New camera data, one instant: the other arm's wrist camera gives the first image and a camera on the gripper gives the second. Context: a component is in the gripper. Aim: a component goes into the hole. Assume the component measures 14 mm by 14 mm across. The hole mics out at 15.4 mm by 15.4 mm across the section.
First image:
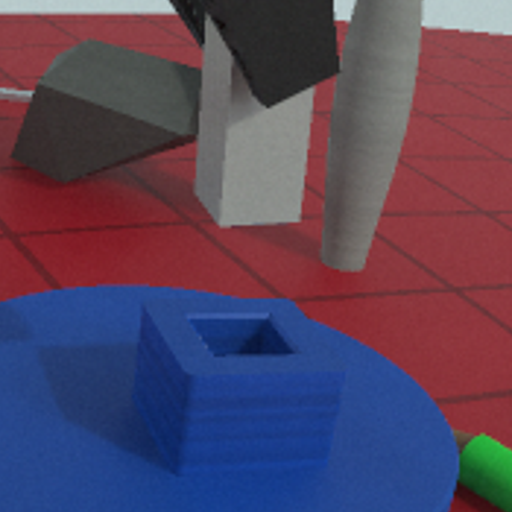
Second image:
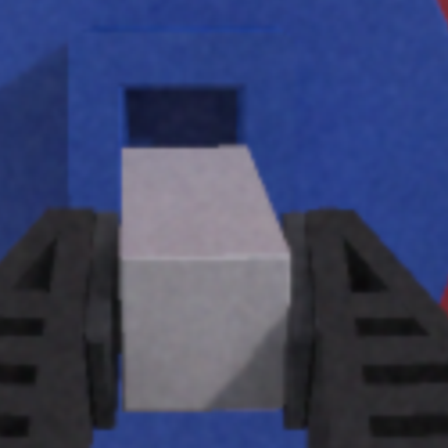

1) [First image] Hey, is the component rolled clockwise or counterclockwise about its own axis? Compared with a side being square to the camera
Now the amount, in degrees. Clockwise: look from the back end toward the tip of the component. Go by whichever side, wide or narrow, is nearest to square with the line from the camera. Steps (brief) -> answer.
Across its tip, its midline runs from (206, 210) to (284, 205)
Square to the camera, that would run from (204, 204) to (287, 212)
So it's rolled about 21° counterclockwise
Answer: counterclockwise, 21°

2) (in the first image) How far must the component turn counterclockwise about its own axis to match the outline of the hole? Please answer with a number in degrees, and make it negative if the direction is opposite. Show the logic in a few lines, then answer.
Across its tip, its midline runs from (206, 210) to (284, 205)
Matched to the hole, that would run from (206, 210) to (284, 205)
So it's rolled about 0°
Answer: 0

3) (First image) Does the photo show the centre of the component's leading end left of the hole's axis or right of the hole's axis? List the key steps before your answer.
Tip at (246, 208), hole at (242, 333)
Gap along the axis ≈ 24.4 mm
Pushed straight in, it lands at (226, 335)
Its miss has a component of 15.3 px left
Scale that way ≈ 5.61 px/mm
Offset = 15.3 / 5.61 = 2.7 mm
Answer: left

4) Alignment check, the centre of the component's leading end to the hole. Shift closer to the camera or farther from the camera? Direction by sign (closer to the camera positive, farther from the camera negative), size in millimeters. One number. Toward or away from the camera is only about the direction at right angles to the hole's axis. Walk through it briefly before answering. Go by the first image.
Tip at (246, 208), hole at (242, 333)
Gap along the axis ≈ 24.4 mm
Pushed straight in, it lands at (226, 335)
Its miss has a component of 4.6 px closer to the camera
Scale that way ≈ 2.38 px/mm
Offset = 4.6 / 2.38 = 1.9 mm
Answer: -1.9

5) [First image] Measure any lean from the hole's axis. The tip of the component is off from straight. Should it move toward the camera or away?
toward

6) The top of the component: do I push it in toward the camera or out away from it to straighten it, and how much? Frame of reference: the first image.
Out away from the camera, 5 degrees

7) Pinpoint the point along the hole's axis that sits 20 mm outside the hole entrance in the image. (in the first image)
(258, 230)

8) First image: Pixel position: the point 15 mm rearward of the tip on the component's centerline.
(253, 126)

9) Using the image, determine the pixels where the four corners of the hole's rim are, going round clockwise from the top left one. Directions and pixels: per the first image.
(189, 315), (267, 314), (297, 352), (215, 354)

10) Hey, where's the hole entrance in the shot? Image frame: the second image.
(181, 147)

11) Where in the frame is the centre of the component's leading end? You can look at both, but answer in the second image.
(184, 207)

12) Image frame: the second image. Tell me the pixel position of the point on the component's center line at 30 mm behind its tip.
(199, 298)

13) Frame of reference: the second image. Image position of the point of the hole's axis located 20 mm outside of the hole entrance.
(178, 172)

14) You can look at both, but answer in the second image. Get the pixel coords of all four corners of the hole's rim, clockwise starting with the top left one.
(123, 88), (239, 89), (239, 204), (124, 203)

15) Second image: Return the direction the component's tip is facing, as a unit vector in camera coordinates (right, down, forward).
[-0.04, -0.12, 0.99]

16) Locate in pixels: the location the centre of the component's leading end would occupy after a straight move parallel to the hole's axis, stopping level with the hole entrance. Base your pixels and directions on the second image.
(187, 171)

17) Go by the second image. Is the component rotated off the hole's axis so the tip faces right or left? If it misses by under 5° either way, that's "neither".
neither

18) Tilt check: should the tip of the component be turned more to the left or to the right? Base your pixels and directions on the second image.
right

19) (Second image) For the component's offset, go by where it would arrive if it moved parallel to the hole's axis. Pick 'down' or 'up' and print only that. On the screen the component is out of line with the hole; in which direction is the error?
down
